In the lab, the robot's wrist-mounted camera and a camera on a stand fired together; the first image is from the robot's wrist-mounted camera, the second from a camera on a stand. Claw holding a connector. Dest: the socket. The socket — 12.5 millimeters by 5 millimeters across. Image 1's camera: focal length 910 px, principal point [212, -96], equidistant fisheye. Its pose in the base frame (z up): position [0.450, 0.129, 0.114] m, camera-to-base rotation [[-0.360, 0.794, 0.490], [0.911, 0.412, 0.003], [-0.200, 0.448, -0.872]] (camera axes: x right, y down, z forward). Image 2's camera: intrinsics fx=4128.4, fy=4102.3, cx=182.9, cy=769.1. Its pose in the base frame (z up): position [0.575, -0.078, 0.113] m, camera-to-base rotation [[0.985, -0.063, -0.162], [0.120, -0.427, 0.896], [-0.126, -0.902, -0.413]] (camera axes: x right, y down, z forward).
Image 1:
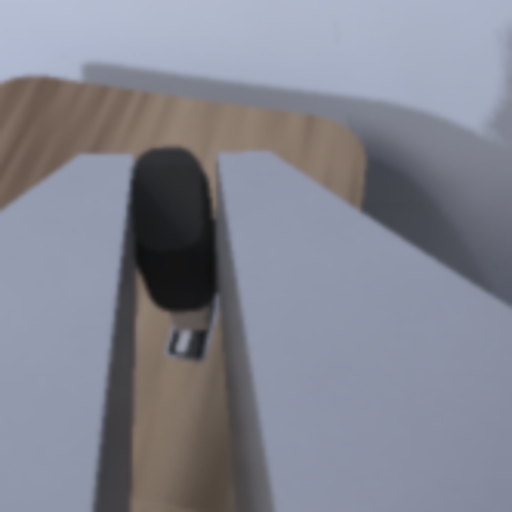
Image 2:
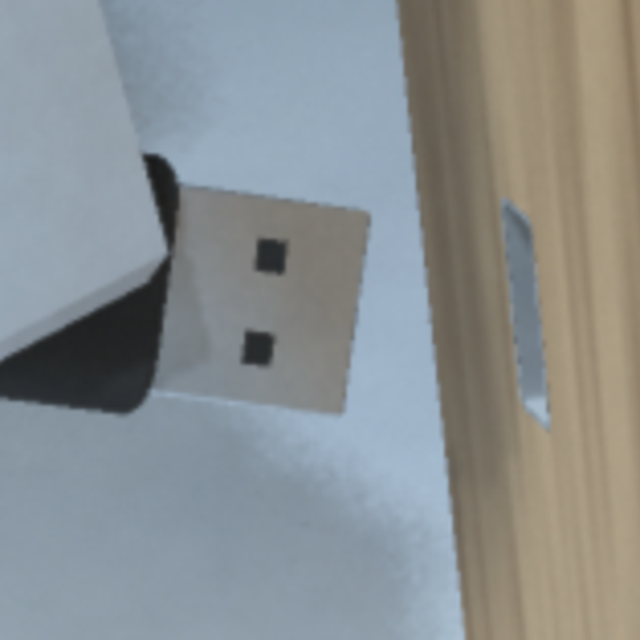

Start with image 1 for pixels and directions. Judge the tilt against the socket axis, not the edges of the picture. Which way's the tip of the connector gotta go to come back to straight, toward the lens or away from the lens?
Toward

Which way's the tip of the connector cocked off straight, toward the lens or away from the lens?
Away

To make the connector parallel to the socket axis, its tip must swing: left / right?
left

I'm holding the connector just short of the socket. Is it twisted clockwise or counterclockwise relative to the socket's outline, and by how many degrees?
Counterclockwise, 14.0 degrees.

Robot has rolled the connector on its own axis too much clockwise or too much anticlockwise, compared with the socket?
anticlockwise

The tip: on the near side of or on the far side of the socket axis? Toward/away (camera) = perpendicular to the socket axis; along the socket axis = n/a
near side

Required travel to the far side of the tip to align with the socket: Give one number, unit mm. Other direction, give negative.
2.1

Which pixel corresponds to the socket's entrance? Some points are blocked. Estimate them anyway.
[193, 323]

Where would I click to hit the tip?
[190, 289]

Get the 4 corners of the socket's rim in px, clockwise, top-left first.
[186, 288], [219, 293], [201, 360], [166, 354]

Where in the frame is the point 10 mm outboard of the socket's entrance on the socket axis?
[194, 280]

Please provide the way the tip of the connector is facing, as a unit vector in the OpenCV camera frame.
[0.06, 0.69, 0.72]

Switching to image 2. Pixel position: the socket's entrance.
[526, 314]

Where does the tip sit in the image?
[345, 314]

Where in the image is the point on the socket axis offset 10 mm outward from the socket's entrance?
[362, 347]

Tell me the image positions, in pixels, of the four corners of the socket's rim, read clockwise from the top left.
[503, 201], [530, 223], [549, 426], [523, 401]

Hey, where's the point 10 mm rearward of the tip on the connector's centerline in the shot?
[181, 291]

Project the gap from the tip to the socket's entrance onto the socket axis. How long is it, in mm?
10.8 mm

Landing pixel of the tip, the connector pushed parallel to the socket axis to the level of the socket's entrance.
[523, 279]

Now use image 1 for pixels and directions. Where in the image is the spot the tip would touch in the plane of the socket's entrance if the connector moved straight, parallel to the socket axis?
[190, 335]

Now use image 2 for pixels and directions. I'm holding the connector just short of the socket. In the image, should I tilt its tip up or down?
Up

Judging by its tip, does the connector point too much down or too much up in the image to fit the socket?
down
